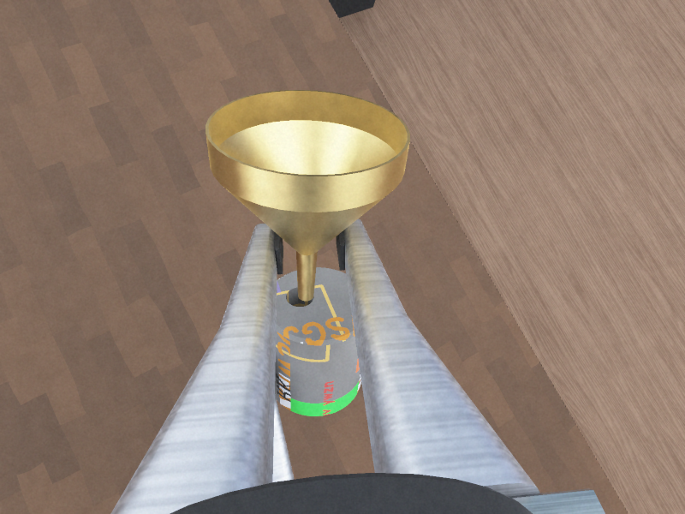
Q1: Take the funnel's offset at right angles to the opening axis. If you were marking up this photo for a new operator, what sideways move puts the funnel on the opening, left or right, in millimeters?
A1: Left, 2.3 mm

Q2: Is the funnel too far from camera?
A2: No

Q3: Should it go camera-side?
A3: No.
